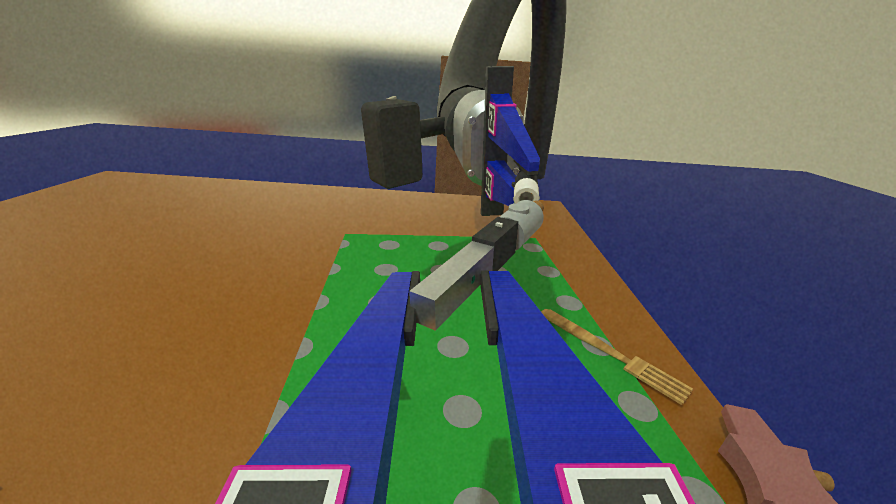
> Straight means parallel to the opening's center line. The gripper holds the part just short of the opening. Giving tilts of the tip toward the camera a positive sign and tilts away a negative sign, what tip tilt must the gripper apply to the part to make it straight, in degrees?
+5°
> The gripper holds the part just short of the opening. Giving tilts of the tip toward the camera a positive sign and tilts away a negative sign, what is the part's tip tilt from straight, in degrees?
-5°
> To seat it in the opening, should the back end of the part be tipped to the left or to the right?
right
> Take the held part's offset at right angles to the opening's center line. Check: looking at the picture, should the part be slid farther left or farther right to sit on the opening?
Farther left
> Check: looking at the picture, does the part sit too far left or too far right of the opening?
Too far right
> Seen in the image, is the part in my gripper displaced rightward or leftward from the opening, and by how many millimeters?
Rightward, 4.2 mm
